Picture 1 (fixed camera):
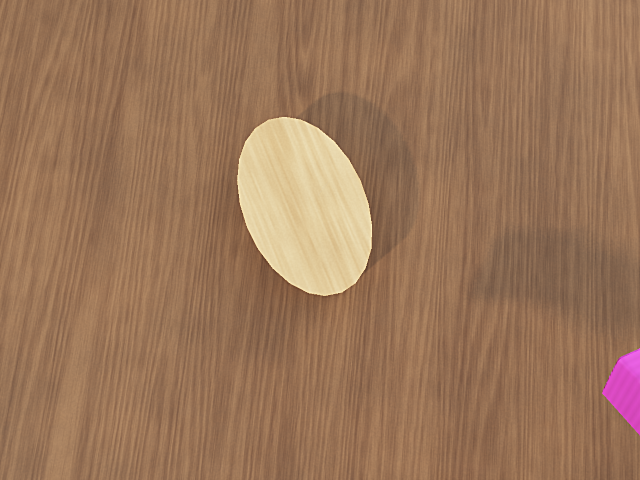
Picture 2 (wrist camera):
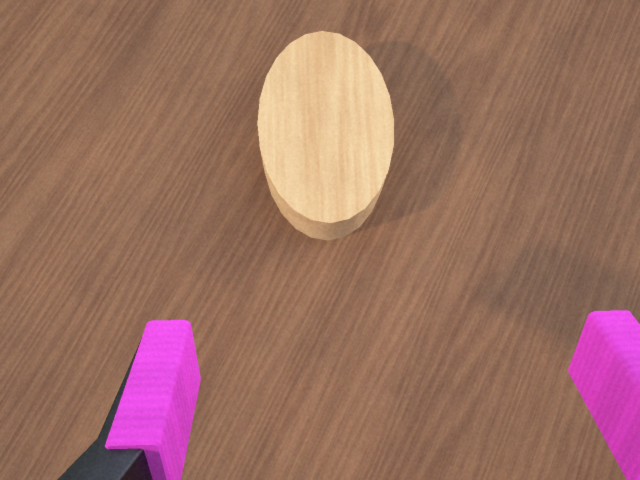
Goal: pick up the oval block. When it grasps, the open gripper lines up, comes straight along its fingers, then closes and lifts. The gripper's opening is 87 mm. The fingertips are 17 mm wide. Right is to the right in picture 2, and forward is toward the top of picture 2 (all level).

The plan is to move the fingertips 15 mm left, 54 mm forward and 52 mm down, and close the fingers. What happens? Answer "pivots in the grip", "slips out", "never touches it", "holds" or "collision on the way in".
slips out
